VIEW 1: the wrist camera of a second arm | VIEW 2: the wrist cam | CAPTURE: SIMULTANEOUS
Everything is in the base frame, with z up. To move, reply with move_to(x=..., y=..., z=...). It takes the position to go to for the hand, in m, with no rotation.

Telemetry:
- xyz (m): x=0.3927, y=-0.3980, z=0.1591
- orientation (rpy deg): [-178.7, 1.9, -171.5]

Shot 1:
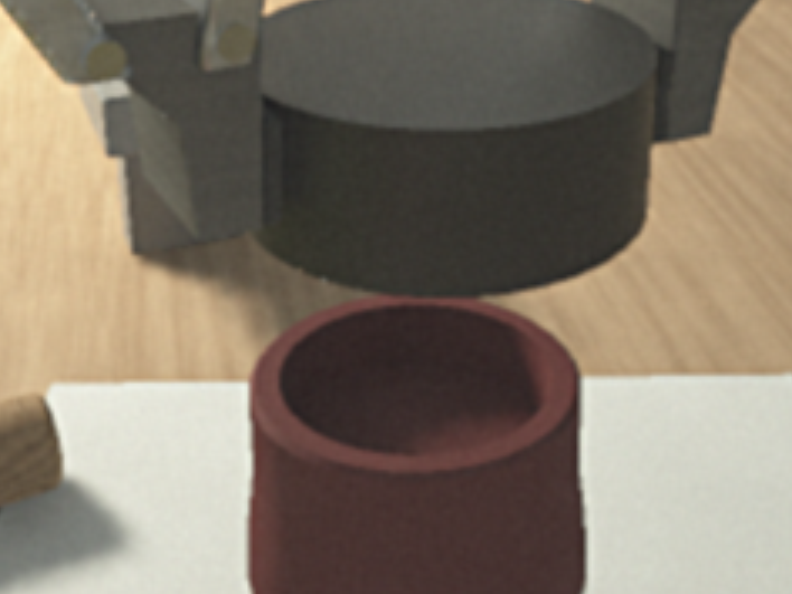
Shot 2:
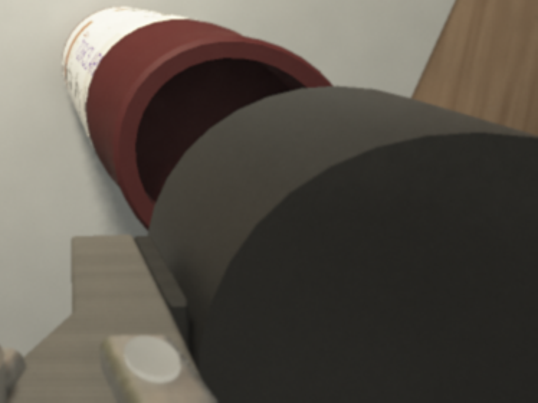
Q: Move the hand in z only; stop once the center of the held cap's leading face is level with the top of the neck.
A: move_to(x=0.3927, y=-0.3980, z=0.1266)
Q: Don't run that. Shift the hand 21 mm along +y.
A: move_to(x=0.3927, y=-0.3770, z=0.1591)
